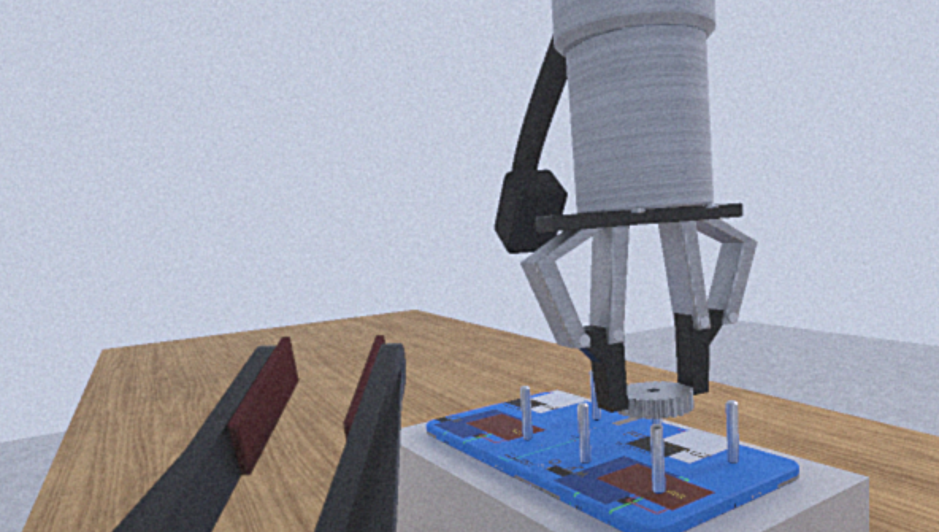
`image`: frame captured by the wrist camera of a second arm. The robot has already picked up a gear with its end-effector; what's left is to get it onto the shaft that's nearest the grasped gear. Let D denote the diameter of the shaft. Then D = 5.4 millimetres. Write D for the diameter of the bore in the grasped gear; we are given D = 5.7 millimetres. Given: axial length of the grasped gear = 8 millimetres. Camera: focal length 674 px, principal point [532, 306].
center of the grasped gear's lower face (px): [654, 408]
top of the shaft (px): [656, 425]
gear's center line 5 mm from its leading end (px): [653, 396]
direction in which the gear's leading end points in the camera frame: [0.08, 0.99, 0.11]
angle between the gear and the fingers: 0.0 degrees
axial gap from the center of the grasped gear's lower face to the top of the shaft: 7.7 mm
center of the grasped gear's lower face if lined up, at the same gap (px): [655, 407]
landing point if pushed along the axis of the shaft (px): [655, 426]
